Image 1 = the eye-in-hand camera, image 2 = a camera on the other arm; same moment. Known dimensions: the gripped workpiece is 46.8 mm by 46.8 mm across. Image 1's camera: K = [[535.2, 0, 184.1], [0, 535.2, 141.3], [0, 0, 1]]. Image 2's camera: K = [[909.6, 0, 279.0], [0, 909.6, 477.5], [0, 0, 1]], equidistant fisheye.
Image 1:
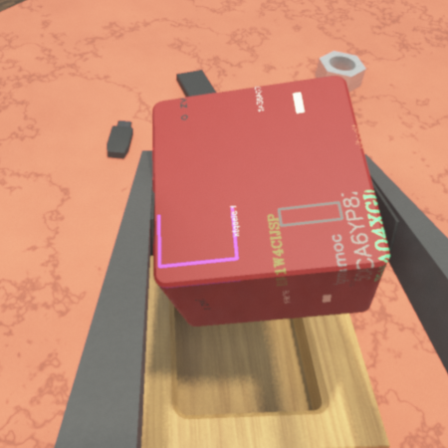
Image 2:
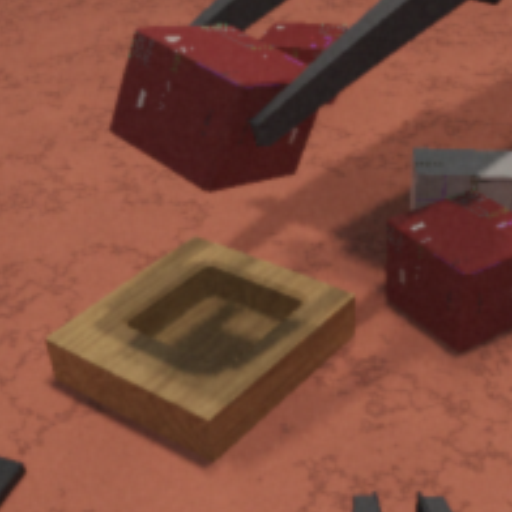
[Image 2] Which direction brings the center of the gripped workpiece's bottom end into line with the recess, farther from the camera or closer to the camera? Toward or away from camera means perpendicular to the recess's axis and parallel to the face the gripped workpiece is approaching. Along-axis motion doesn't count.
Closer
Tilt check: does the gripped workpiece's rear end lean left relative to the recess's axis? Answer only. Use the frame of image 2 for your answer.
No
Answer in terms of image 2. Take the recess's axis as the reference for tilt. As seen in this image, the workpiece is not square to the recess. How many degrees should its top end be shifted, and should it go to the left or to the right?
21.0 degrees, to the left
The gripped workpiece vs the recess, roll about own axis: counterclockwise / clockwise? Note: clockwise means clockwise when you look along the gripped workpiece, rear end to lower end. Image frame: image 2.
Clockwise
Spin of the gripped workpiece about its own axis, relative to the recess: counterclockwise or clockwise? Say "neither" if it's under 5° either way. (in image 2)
neither
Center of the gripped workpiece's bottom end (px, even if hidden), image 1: [266, 233]
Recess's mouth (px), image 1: [242, 340]
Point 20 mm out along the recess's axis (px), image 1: [249, 310]
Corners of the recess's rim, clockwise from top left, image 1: [173, 284], [295, 281], [325, 407], [178, 413]
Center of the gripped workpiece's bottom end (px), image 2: [203, 152]
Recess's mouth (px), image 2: [214, 308]
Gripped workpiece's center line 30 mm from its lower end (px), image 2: [229, 69]
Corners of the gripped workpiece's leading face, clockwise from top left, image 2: [108, 131], [200, 118], [295, 174], [207, 193]
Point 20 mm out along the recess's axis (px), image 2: [209, 262]
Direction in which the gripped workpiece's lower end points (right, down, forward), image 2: [-0.31, 0.71, 0.63]
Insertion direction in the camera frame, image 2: [0.04, 0.69, 0.72]
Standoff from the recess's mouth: 62.9 mm
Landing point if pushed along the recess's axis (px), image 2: [219, 306]
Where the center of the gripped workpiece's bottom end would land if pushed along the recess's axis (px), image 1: [241, 345]
